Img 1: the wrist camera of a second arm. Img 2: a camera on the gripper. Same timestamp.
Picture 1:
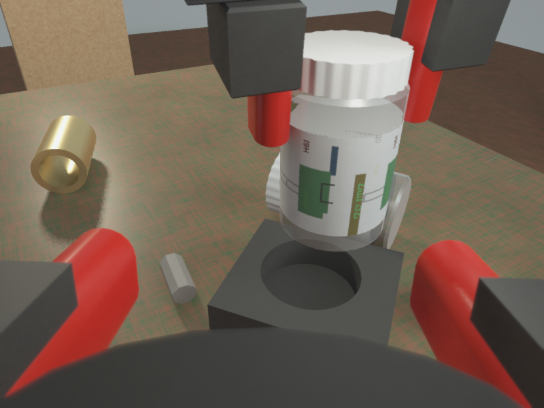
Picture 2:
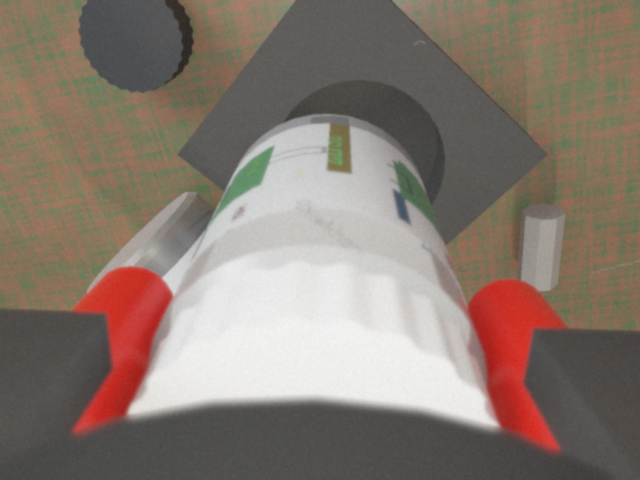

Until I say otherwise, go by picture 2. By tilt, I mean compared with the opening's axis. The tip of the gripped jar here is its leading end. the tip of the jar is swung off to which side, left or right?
left
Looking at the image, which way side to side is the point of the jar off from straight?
Left
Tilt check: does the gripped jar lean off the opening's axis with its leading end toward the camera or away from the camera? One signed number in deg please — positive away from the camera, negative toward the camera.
0
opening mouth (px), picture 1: (310,271)
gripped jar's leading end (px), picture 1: (330,220)
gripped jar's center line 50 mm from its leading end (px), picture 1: (340,124)
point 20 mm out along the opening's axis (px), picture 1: (314,241)
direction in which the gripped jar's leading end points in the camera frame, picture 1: [0.00, 0.81, 0.58]
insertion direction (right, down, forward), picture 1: [-0.03, 0.82, 0.58]
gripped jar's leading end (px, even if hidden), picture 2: (326,207)
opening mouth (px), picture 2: (357,167)
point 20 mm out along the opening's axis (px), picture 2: (357,192)
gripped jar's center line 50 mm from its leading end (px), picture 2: (320,323)
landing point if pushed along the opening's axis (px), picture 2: (332,166)
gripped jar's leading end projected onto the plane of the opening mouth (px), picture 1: (324,268)
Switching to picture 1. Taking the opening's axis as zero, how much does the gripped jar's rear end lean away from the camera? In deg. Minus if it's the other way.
-1
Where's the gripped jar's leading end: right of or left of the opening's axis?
right
